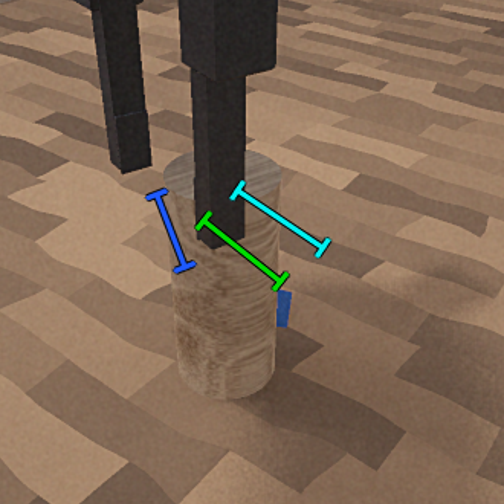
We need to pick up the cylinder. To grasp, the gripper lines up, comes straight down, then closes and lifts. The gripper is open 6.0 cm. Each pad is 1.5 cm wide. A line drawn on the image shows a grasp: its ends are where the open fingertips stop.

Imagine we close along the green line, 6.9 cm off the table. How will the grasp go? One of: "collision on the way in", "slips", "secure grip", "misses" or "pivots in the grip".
secure grip
